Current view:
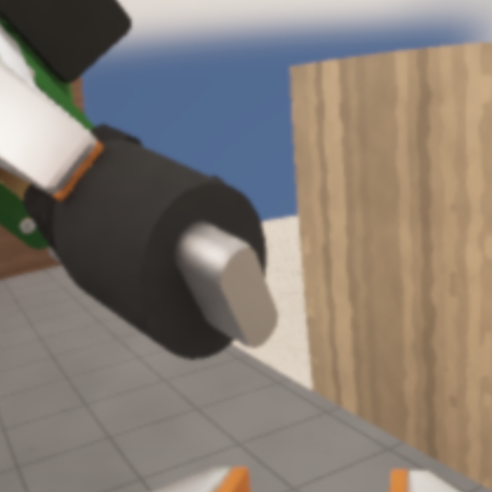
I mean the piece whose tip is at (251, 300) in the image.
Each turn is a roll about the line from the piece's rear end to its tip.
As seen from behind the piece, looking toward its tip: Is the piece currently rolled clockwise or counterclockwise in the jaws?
counterclockwise
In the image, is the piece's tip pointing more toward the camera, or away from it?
toward
